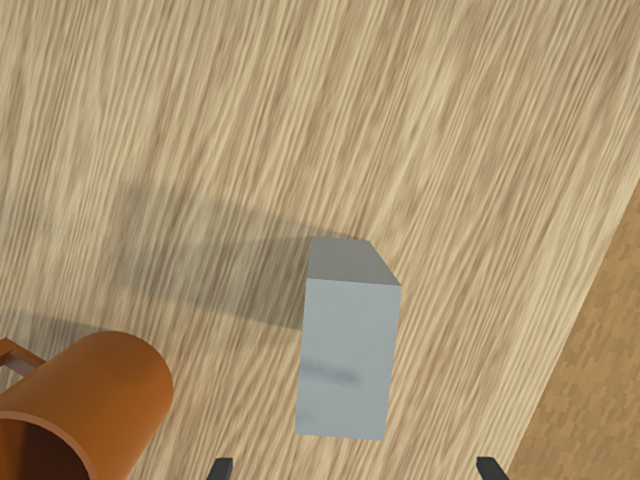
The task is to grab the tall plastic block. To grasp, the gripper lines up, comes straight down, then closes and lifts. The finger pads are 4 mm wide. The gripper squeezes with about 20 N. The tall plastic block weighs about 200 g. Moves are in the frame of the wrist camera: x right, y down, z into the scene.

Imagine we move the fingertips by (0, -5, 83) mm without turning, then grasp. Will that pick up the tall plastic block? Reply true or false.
true

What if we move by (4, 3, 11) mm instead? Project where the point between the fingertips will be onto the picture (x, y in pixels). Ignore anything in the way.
(365, 454)

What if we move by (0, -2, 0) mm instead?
(354, 456)
